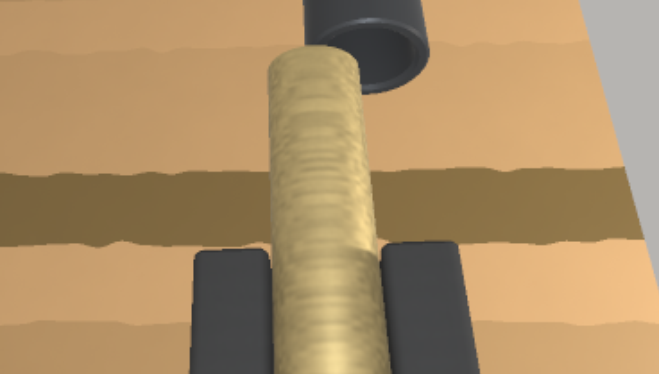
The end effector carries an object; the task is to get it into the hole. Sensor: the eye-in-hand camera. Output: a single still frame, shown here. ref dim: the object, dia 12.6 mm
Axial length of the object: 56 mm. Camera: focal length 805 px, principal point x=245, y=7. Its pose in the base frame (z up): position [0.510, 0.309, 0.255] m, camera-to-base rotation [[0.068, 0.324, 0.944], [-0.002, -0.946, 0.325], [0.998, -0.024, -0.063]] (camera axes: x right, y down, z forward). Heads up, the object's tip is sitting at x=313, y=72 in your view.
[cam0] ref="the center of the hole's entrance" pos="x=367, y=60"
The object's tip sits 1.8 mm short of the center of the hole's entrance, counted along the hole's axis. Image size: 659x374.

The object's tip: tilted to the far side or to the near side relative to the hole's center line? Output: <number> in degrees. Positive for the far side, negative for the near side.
-3.0

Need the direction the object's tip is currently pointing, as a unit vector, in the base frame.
[0.34, 0.94, -0.02]

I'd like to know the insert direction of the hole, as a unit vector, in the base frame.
[0.38, 0.92, -0.01]

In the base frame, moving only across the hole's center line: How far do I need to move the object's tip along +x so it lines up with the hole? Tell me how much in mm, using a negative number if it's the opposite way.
0.1

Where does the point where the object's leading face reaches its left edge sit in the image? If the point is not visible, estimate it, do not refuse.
x=268, y=75

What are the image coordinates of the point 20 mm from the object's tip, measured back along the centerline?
x=321, y=206

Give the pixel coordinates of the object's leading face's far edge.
x=316, y=96

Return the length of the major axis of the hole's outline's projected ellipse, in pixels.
95 px

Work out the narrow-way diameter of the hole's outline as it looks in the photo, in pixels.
57 px

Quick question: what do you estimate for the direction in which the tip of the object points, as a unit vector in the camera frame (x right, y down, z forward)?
[0.00, -0.78, 0.62]

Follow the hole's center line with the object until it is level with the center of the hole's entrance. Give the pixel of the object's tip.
x=312, y=61

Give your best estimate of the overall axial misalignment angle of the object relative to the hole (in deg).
3.0°

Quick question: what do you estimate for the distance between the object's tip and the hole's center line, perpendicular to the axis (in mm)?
7.7 mm
